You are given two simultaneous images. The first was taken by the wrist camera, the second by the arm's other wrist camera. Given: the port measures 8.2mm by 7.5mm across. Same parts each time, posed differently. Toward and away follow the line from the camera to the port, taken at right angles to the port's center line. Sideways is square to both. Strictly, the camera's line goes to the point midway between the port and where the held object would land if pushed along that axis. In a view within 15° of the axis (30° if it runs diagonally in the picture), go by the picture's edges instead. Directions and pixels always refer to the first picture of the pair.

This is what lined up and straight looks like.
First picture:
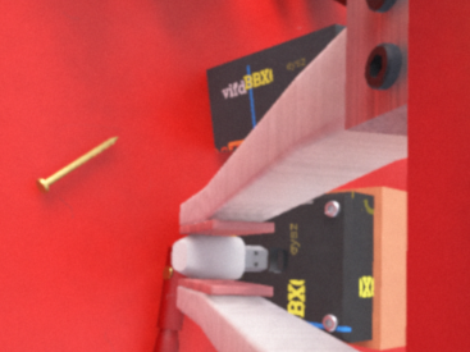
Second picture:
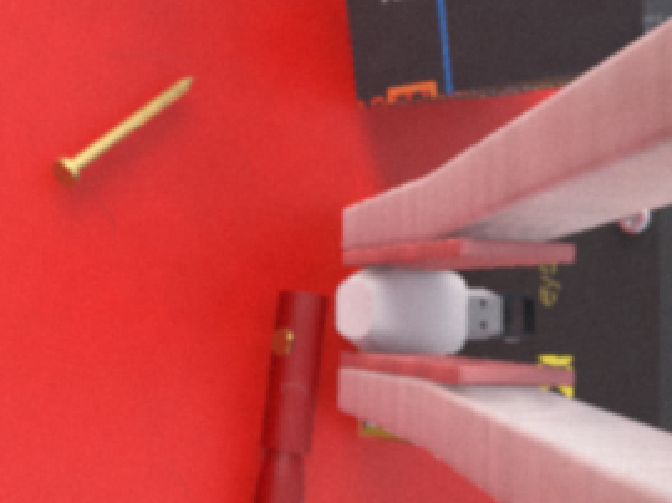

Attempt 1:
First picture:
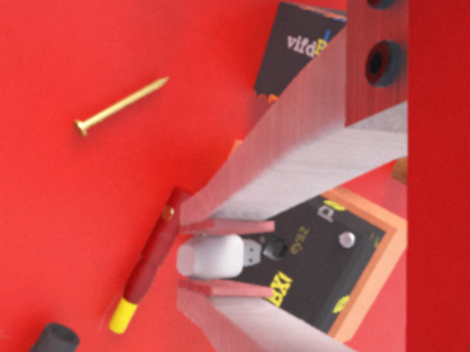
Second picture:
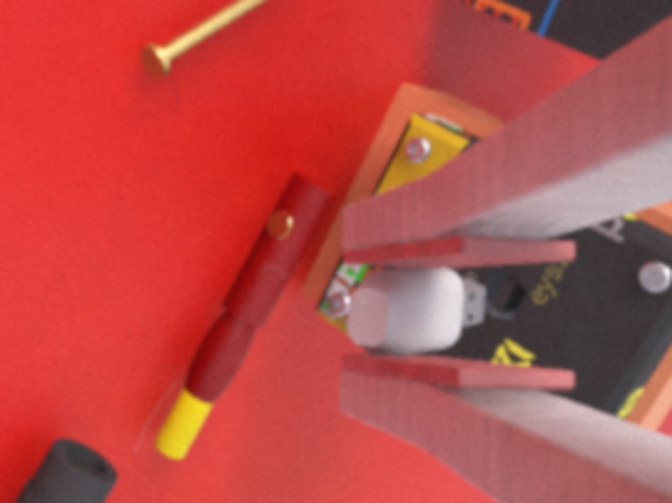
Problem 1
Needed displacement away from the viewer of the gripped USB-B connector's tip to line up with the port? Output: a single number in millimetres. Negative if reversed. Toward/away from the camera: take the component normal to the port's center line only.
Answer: 0
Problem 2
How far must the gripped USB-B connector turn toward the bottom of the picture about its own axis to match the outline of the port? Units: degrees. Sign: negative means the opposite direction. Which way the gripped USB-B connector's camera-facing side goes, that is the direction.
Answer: 24

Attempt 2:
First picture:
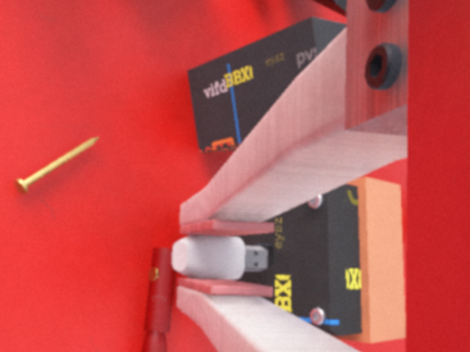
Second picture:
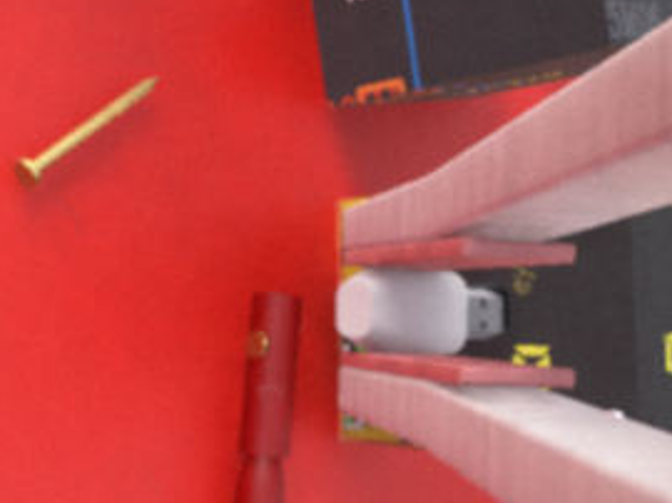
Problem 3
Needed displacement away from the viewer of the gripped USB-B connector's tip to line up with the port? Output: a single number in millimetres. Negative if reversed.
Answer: 1
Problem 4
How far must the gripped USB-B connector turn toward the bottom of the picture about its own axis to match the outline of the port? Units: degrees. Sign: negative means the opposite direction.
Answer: -3

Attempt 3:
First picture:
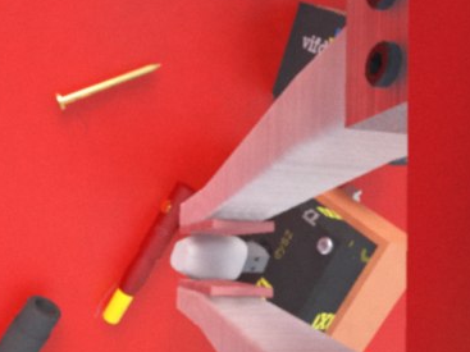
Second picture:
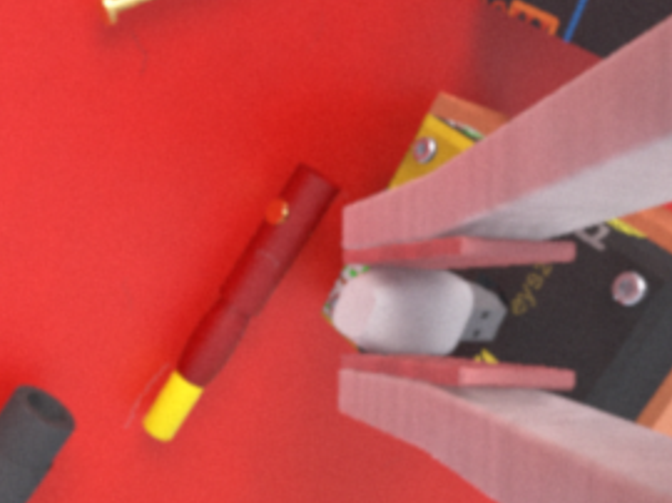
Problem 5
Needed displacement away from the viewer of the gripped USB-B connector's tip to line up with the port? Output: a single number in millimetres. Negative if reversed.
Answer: 3
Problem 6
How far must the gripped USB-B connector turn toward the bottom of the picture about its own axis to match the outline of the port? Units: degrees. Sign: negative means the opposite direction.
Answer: 6

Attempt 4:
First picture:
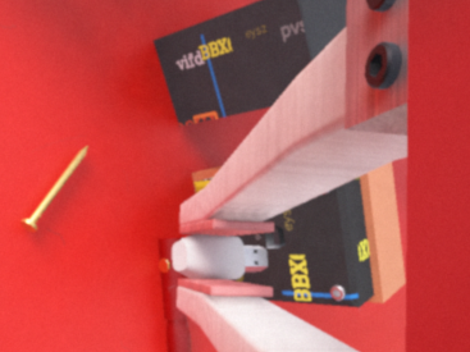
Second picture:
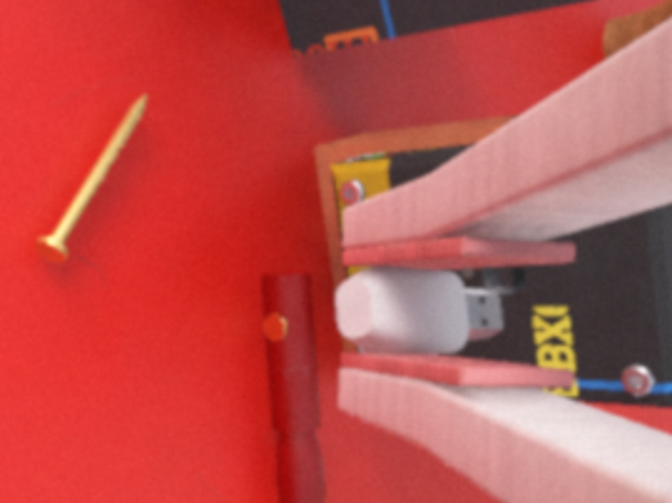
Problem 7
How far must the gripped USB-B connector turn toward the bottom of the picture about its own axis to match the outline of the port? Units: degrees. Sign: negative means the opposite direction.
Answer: 8
